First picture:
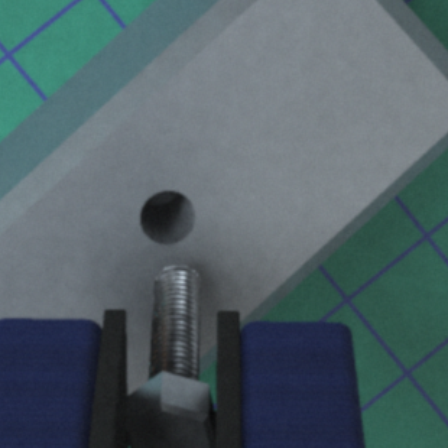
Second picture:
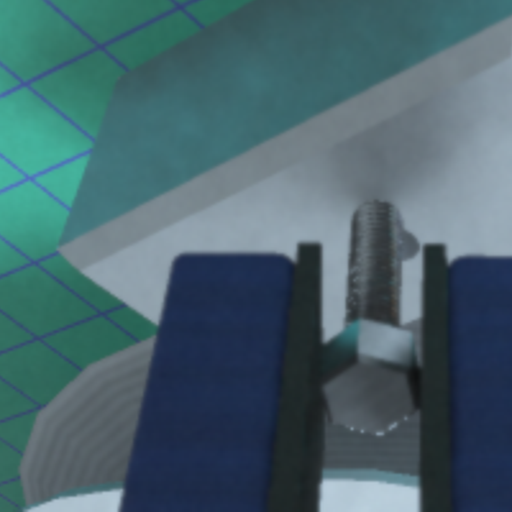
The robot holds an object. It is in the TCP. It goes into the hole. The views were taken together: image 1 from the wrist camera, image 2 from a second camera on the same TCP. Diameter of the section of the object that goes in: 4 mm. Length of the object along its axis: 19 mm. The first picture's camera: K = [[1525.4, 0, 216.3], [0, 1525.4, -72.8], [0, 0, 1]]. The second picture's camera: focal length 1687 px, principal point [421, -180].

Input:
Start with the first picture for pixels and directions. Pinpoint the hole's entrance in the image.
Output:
[167, 217]
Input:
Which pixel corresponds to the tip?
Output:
[177, 283]
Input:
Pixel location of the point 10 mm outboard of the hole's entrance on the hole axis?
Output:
[179, 258]
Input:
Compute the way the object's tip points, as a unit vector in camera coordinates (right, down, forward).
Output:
[0.00, -0.40, 0.92]
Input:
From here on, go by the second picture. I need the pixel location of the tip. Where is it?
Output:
[377, 219]
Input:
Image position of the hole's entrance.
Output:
[390, 243]
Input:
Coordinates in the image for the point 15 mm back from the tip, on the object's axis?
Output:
[370, 357]
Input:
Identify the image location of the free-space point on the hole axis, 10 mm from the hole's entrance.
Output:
[370, 355]
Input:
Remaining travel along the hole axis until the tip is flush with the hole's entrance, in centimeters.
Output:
0.2 cm
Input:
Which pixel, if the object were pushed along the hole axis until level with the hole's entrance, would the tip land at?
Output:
[380, 202]
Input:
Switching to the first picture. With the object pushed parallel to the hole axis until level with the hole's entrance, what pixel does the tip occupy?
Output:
[175, 276]
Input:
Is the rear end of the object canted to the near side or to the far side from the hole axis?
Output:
far side
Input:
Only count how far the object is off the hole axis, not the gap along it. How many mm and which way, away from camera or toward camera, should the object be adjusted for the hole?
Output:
5 mm toward the camera.
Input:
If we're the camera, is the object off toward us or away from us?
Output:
away from us
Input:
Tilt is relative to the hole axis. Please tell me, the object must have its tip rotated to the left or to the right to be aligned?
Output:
To the left.
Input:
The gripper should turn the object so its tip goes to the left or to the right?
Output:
So the tip goes to the left.
